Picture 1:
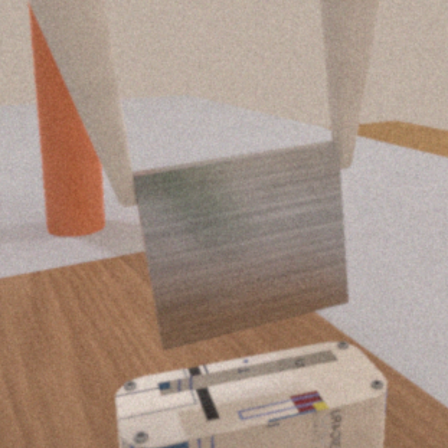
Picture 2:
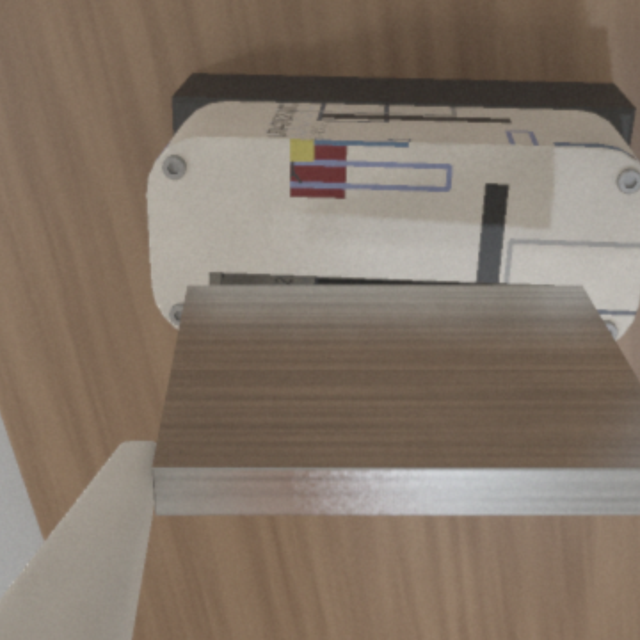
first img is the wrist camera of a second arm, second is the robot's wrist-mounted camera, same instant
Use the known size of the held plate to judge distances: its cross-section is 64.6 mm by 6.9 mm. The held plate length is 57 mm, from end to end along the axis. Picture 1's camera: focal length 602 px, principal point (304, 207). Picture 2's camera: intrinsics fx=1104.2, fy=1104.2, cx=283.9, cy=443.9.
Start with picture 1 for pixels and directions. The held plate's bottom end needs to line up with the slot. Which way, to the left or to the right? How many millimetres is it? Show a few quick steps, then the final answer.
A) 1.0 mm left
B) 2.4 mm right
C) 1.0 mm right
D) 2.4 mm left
Leading end at (257, 321), slot at (251, 371)
Gap along the axis ≈ 24.5 mm
Pushed straight in, it lands at (258, 384)
Its miss has a component of 6.7 px to the right
Scale that way ≈ 2.82 px/mm
Offset = 6.7 / 2.82 = 2.4 mm
Answer: D

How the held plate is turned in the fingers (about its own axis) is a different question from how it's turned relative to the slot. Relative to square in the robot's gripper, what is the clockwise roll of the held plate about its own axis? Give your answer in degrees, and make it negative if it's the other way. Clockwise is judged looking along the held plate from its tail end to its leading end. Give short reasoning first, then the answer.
Across its leading end, its midline runs from (161, 345) to (344, 299)
Square in the fingers, that would run from (161, 345) to (344, 299)
So it's rolled about 0°
Answer: 0

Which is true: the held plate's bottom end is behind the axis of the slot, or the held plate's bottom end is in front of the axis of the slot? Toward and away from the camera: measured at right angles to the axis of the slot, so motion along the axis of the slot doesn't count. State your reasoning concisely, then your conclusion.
Picture 1: leading end at (257, 321), slot at (251, 371)
Picture 2: leading end at (383, 304), slot at (382, 299)
Let g be the gap along the axis, d the offset away from picture 1's camera, and s the offset to the right in picture 1
s ≈ 2.4 mm
In picture 1 it looks 16.2 mm out along the axis: 0.84 g + 0.53 d = 16.2
In picture 2 it looks 0.8 mm out along the axis: 0.36 g + 0.89 d - 0.28 s = 0.8
Solving: g = 24.5 mm, d = -8.3 mm
Answer: In front

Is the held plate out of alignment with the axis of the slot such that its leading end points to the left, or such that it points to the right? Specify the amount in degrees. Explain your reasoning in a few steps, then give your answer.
Leading end at (257, 321)
50 mm back along its center line: (241, 178)
If it were straight, that would be at (257, 177)
The difference has a component of 15.5 px to the left
At about 3.21 px/mm, that's 15.5 / 3.21 = 4.8 mm
Its tail end leans asin(4.8 / 50) = 6° that way, so its leading end points to the right
Answer: Right, 6 degrees

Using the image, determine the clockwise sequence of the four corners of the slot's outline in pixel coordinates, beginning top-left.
(157, 382), (330, 349), (338, 360), (160, 396)

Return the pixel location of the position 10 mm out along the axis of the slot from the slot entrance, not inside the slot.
(251, 346)

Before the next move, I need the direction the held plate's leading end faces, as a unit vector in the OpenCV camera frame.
[0.08, 0.95, 0.30]

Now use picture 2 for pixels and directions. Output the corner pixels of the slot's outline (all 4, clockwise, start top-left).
(208, 271), (562, 285), (556, 326), (209, 312)

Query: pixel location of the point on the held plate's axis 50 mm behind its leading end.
(414, 463)

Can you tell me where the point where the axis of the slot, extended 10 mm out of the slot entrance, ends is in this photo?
(381, 319)

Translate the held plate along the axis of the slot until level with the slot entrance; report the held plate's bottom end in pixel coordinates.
(385, 254)
